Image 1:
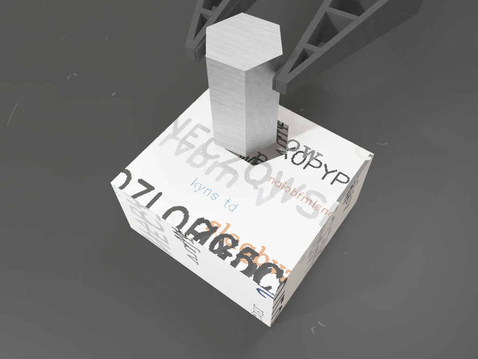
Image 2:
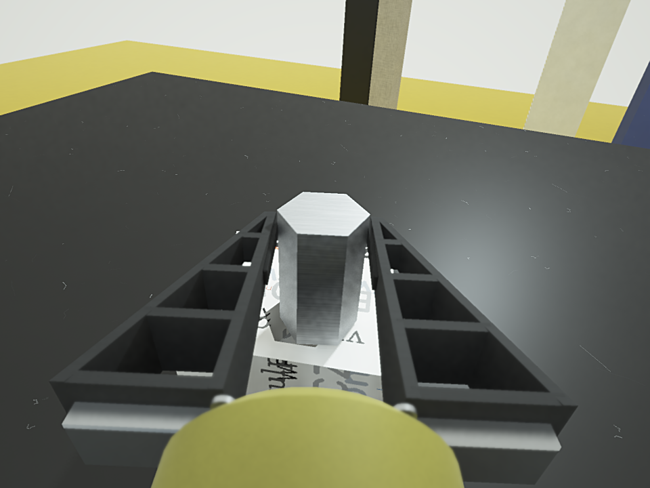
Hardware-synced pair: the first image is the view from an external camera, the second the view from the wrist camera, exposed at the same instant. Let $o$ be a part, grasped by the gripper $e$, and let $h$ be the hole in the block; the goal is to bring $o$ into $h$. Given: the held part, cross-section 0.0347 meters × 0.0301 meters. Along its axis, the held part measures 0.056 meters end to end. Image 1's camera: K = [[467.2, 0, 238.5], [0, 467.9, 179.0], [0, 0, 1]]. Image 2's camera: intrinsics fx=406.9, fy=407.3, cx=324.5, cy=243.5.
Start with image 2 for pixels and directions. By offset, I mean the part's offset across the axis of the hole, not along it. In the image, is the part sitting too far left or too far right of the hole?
Right
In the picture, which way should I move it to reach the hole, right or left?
left
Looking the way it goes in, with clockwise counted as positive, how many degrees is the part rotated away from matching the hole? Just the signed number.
-8
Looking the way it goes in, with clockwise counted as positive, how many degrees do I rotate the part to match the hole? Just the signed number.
+8
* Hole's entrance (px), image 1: [257, 137]
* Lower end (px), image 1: [244, 129]
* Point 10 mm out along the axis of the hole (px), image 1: [257, 124]
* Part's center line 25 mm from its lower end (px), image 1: [244, 94]
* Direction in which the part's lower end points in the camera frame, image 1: [0.02, 0.55, 0.84]
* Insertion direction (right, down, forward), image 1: [0.02, 0.55, 0.84]
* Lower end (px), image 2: [318, 318]
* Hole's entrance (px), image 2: [302, 318]
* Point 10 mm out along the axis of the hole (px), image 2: [302, 302]
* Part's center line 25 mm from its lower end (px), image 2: [320, 275]
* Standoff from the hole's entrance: 1.2 mm
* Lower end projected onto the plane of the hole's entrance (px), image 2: [318, 320]
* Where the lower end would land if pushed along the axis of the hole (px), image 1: [244, 130]
